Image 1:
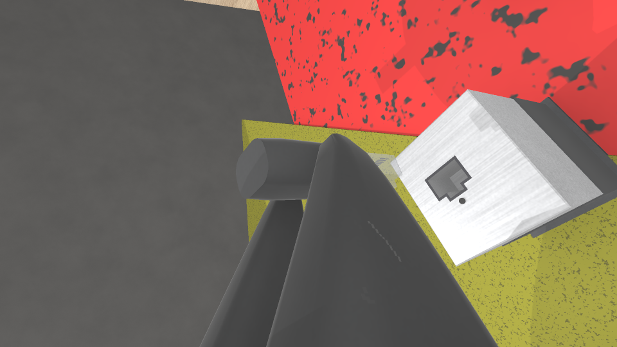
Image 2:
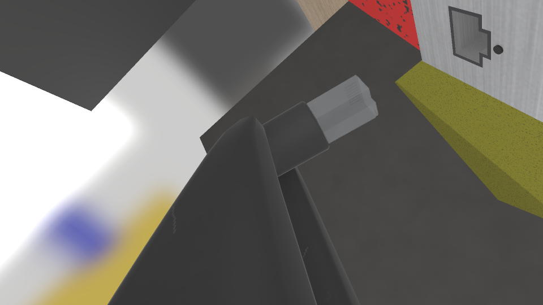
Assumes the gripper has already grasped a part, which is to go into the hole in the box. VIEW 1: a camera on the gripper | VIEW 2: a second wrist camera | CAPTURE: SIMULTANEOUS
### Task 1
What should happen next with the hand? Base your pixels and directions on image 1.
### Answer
Swing the part's rear end 5 degrees down in the image, pivoting on its tip. Twist it 7 degrees counterclockwise, as seen from its rear end. Shift the part 0.0037 m down in the image and 0.0063 m toward the camera. Then slide it straight in.
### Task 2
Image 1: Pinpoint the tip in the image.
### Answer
[384, 174]
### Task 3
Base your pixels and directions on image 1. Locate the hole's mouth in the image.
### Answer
[446, 179]
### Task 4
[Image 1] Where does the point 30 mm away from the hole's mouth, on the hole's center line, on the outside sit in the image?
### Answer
[390, 186]
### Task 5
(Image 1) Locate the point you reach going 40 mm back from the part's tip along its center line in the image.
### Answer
[273, 170]
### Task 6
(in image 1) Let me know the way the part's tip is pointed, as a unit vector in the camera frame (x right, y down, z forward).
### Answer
[0.78, 0.03, 0.62]
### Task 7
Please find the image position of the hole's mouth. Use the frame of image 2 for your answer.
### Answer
[465, 37]
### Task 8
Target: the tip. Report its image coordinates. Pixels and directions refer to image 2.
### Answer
[366, 96]
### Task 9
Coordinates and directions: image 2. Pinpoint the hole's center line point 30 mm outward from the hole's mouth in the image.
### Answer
[355, 111]
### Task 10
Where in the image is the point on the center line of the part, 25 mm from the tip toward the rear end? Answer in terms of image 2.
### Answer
[285, 142]
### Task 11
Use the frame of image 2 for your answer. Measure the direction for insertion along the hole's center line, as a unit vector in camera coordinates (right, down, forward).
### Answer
[0.82, -0.56, -0.13]
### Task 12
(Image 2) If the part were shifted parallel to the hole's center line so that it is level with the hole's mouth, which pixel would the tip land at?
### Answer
[446, 42]
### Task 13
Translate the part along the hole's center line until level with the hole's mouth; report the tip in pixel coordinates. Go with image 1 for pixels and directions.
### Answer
[428, 170]
